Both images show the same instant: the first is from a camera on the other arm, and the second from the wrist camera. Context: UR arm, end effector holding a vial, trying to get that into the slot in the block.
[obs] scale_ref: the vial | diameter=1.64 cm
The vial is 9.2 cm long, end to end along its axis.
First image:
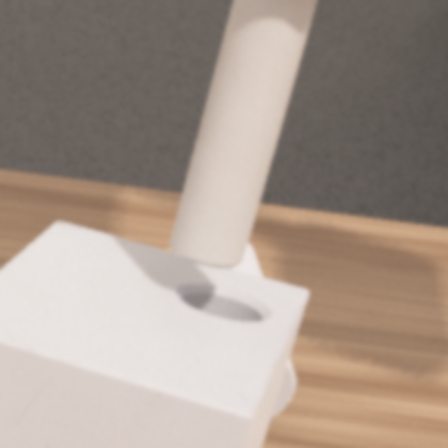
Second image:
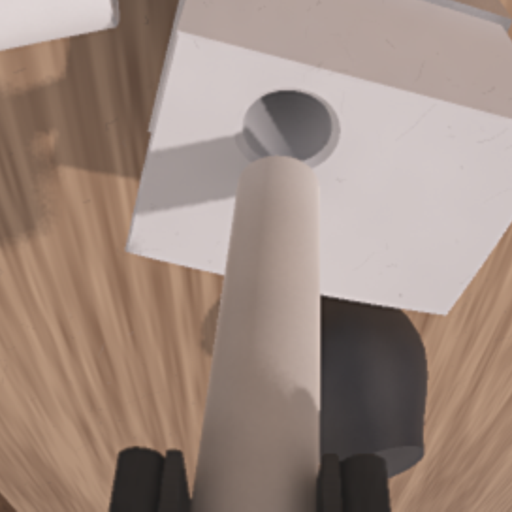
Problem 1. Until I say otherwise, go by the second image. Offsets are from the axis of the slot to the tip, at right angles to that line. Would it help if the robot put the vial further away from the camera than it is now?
No
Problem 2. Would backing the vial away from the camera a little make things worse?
Yes
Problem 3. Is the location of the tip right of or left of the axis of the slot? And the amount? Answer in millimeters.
1.7 mm left
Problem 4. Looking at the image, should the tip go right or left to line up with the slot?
right
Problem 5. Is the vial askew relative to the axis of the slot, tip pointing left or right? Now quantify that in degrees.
2° right
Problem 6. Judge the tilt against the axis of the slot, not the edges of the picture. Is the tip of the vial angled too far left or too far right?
Too far right
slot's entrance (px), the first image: (223, 302)
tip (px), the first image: (204, 257)
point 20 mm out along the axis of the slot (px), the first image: (248, 217)
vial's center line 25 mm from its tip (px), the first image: (235, 146)
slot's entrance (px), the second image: (287, 132)
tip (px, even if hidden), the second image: (278, 184)
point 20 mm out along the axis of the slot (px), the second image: (287, 197)
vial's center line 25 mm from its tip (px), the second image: (272, 277)
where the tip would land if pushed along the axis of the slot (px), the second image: (279, 157)
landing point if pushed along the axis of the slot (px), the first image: (194, 294)
